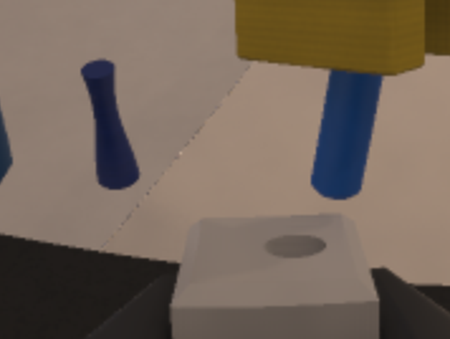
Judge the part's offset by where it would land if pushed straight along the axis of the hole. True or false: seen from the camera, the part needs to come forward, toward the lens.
True
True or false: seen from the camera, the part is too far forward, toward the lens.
False
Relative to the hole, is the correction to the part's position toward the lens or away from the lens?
Toward the lens
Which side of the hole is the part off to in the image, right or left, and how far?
Right, 5.4 mm
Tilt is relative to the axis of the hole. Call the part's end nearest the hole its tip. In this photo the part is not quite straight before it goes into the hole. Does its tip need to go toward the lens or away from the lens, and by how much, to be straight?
Toward the lens, 6°
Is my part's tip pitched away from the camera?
Yes.
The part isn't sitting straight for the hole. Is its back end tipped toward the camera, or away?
Toward
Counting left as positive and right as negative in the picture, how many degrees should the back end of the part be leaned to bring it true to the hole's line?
11°
